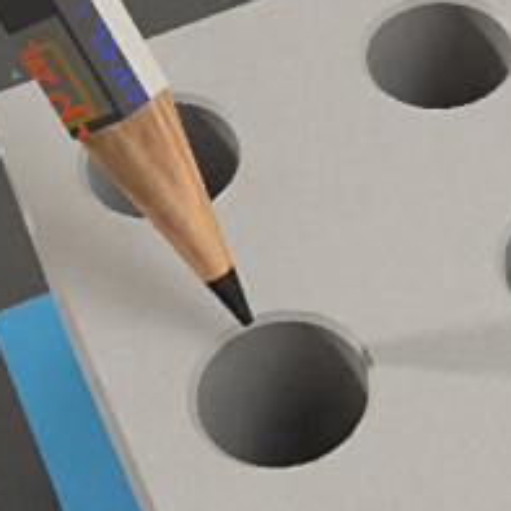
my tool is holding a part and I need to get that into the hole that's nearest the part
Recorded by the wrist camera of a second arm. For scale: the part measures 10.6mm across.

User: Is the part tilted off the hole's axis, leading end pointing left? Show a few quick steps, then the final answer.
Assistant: Leading end at (248, 323)
30 mm back along its center line: (77, 38)
If it were straight, that would be at (200, 96)
The difference has a component of 115.4 px left
At about 12.68 px/mm, that's 115.4 / 12.68 = 9.1 mm
Its back end leans asin(9.1 / 30) = 18° that way, so its leading end points right
=> No
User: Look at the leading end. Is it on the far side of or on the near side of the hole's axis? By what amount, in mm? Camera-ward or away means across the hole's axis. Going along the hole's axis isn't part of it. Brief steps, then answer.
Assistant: Leading end at (248, 323), hole at (281, 387)
Gap along the axis ≈ 3.3 mm
Pushed straight in, it lands at (252, 343)
Its miss has a component of 49.1 px to the far side
Scale that way ≈ 9.11 px/mm
Offset = 49.1 / 9.11 = 5.4 mm
=> Far side, 5.4 mm
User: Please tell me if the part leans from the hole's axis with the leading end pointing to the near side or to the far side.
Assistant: Near side
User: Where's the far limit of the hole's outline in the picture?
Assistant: (267, 318)
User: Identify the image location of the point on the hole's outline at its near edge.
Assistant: (297, 461)
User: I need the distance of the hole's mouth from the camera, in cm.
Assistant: 14.7 cm
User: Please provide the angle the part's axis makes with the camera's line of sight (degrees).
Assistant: 67°
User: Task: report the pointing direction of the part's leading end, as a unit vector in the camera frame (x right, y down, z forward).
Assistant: [0.44, 0.81, 0.38]
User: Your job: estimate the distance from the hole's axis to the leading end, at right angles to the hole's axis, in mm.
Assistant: 5.7 mm
